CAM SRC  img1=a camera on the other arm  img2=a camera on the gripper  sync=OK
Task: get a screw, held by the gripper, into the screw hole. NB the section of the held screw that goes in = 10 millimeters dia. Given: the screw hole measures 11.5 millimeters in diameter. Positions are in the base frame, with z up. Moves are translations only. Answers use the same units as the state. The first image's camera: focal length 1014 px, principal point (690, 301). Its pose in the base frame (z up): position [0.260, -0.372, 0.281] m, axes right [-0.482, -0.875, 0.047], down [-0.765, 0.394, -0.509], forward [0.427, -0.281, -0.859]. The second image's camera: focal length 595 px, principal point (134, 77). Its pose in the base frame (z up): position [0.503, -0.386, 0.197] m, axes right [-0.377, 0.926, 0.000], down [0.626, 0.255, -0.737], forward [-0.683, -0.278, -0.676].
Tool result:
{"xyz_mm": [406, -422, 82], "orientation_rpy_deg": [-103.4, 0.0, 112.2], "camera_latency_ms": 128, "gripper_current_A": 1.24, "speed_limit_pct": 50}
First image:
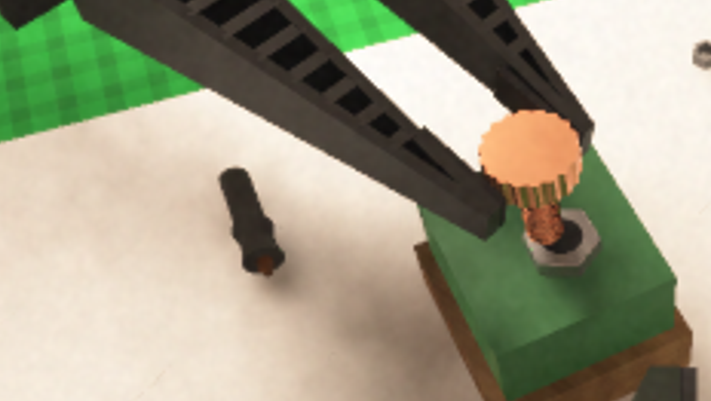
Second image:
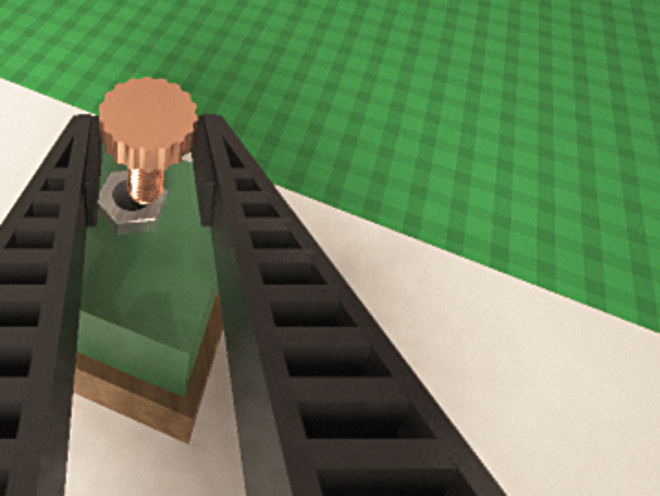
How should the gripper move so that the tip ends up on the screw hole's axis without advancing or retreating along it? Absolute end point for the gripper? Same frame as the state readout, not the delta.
[406, -426, 82]
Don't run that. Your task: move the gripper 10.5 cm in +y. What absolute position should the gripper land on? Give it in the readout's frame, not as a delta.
[406, -317, 82]
